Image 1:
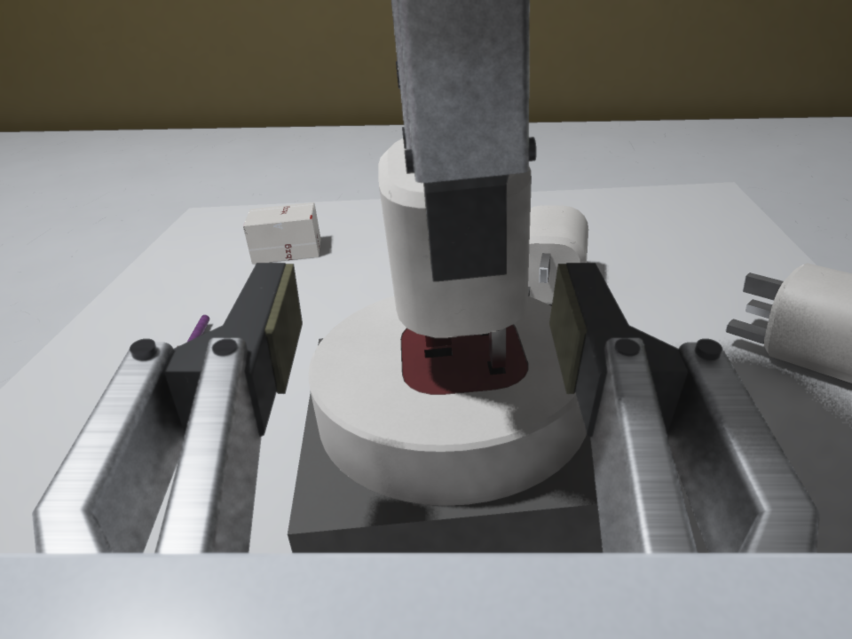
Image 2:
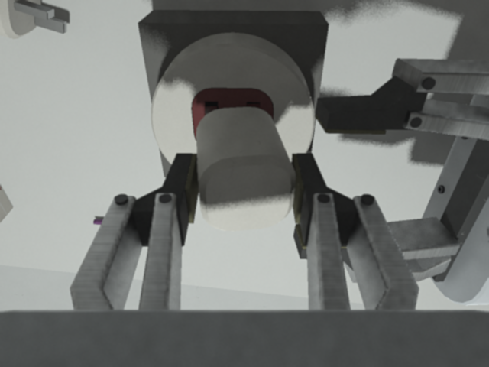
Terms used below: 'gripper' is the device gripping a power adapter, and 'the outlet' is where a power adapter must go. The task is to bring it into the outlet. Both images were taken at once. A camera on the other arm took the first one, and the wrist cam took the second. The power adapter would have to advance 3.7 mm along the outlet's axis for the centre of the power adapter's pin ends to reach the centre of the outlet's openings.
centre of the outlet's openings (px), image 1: (461, 350)
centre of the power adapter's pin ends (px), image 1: (462, 340)
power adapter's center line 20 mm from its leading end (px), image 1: (459, 290)
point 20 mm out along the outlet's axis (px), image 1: (458, 295)
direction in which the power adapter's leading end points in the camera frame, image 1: [0.08, 0.76, 0.65]
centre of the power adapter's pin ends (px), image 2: (232, 124)
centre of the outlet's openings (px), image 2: (232, 122)
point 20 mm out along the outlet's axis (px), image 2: (230, 140)
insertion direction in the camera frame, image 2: [0.03, -0.60, 0.80]
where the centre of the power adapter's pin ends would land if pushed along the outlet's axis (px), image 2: (232, 121)
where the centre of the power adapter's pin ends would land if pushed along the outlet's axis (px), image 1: (462, 350)
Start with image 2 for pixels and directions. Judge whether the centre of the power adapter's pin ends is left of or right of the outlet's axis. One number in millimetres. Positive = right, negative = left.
0
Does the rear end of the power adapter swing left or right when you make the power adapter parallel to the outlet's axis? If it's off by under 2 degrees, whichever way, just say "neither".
left
